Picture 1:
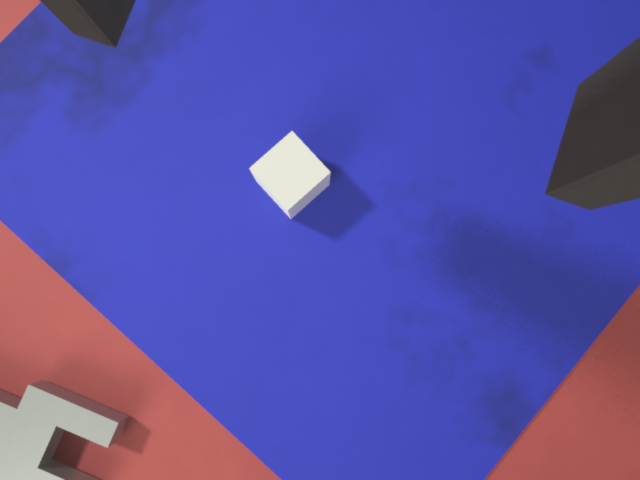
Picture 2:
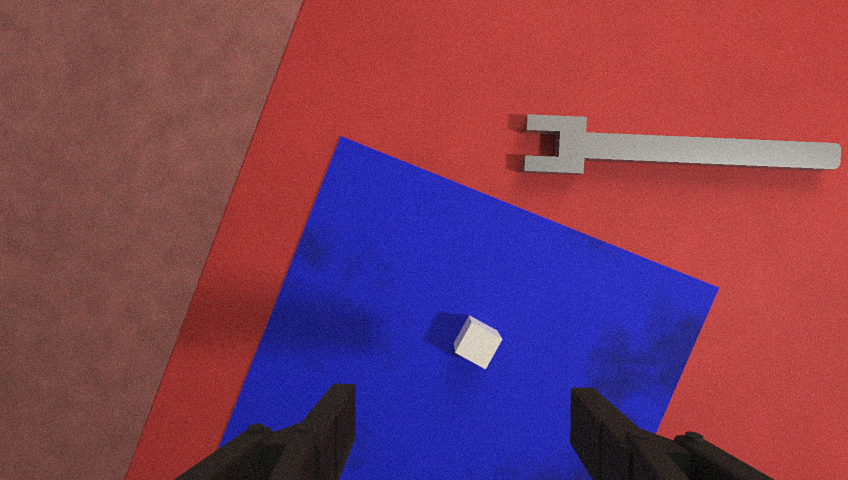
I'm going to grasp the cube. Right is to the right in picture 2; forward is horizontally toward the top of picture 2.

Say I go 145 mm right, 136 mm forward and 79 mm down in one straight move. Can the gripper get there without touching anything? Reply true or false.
true
